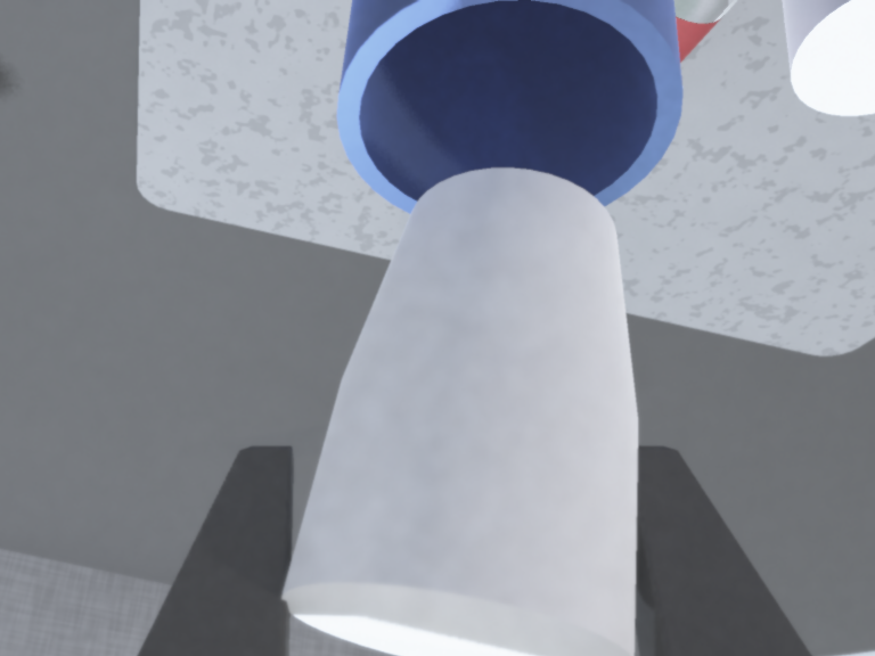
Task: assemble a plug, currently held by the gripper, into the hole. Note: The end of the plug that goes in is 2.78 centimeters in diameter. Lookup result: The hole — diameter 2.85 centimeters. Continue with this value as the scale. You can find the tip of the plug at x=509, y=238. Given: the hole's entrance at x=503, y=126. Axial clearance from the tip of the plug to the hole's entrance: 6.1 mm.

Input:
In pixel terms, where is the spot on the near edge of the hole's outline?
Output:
x=505, y=0
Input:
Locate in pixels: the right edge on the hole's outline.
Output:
x=655, y=120
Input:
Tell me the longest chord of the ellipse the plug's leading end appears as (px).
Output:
208 px
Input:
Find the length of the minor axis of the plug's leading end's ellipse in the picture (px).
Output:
127 px
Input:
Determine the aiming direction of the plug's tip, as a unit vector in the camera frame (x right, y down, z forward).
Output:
[0.20, -0.89, 0.41]
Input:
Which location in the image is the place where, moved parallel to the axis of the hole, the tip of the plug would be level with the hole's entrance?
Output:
x=510, y=193
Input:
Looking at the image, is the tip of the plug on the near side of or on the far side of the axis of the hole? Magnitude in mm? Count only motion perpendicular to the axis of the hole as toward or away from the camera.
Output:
Far side, 10 mm
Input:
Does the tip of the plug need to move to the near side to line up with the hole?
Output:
Yes
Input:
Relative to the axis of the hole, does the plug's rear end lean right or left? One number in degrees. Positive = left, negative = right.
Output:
+6
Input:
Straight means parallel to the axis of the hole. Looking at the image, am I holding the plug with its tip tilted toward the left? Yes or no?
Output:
No
